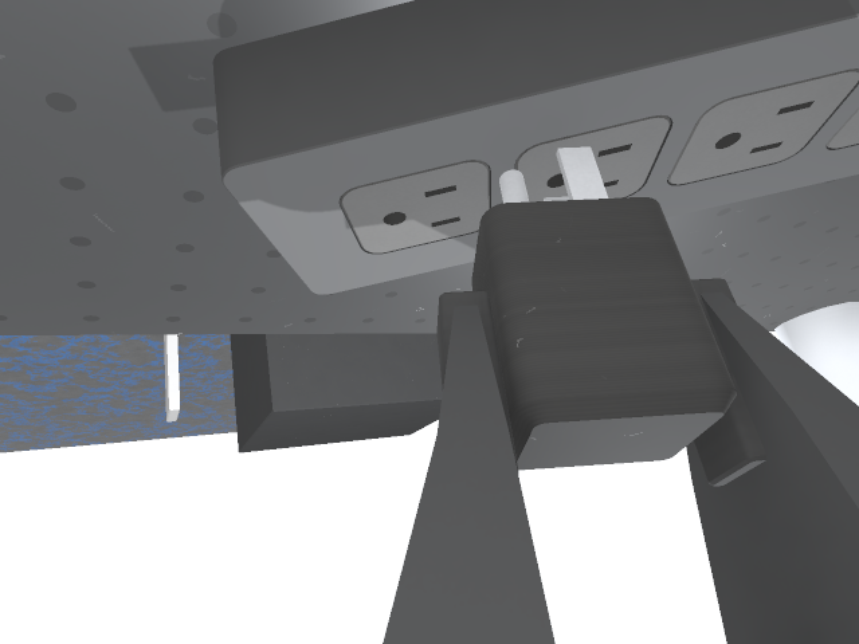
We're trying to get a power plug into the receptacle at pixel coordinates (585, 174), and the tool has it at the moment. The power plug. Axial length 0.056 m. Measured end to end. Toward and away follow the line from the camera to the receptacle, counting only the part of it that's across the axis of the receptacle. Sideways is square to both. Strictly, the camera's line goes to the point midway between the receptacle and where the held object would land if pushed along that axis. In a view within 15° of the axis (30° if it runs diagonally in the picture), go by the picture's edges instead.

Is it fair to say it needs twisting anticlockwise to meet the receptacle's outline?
Yes
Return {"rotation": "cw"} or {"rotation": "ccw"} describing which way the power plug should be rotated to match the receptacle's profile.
{"rotation": "ccw"}
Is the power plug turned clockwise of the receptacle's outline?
Yes.
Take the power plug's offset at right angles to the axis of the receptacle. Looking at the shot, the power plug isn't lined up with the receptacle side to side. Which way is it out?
Left
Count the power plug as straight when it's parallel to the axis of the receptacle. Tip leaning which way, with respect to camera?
Away from the camera.
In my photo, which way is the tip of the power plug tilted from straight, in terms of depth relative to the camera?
Away from the camera
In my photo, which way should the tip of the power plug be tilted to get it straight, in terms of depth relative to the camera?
Toward the camera
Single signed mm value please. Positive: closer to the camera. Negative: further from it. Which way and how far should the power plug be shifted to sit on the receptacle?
-12
